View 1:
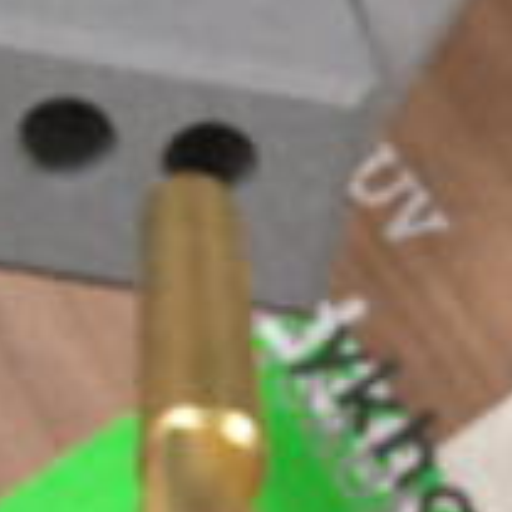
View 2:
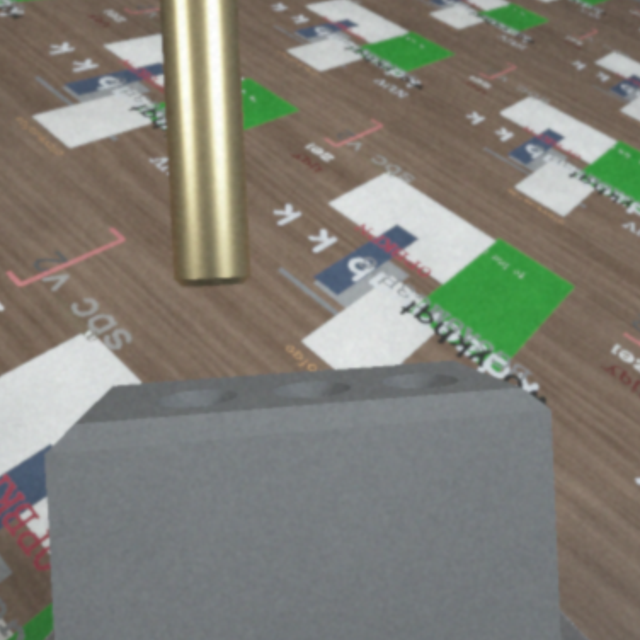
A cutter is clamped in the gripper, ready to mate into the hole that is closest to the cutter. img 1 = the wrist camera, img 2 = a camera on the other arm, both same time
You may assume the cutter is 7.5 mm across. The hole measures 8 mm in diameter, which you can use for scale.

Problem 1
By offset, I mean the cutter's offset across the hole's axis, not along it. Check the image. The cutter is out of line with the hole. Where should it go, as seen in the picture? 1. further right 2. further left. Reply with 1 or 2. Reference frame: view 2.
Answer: 2

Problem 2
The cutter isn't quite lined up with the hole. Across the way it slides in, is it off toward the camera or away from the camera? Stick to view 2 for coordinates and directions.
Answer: toward
